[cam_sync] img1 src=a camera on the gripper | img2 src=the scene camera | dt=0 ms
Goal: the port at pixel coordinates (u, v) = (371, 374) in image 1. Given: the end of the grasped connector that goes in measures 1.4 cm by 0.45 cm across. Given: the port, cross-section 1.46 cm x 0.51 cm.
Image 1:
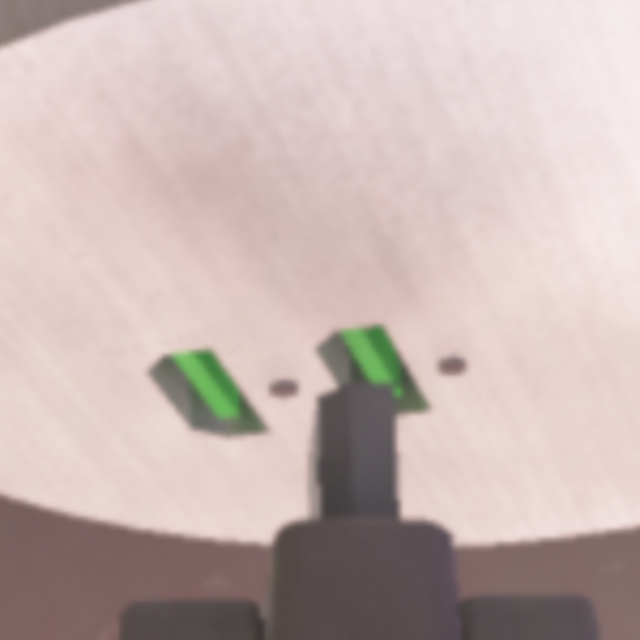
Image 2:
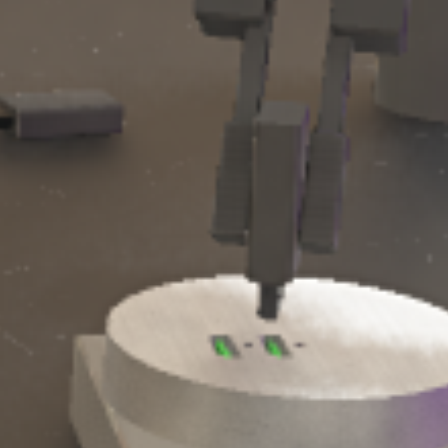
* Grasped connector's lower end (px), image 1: (348, 424)
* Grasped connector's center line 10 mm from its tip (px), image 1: (353, 591)
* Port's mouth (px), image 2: (274, 345)
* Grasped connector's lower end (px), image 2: (270, 310)
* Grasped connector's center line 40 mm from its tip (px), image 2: (281, 133)
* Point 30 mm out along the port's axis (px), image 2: (285, 212)
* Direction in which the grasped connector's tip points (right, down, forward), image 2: [-0.06, 0.98, 0.18]
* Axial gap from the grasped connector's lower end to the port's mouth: 5.8 mm
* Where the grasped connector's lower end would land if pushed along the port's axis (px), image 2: (267, 335)
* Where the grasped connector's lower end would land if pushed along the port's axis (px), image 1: (343, 334)
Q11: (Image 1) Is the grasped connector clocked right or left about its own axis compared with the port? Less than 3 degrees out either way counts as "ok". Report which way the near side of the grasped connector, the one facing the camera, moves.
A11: Right
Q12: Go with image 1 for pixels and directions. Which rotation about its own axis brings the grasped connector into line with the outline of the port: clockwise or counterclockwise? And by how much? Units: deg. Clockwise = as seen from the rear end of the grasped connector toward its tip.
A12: Counterclockwise, 18 degrees
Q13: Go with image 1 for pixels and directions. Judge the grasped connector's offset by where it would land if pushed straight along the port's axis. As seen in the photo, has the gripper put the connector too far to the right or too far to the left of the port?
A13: It has put it too far to the left.
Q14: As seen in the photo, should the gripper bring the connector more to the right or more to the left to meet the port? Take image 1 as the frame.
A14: It should bring it more to the right.
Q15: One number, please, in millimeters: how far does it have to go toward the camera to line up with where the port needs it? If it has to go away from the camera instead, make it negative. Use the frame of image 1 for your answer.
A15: -6.4 mm
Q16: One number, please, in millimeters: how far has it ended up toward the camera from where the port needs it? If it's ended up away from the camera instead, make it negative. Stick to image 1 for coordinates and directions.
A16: +6.4 mm
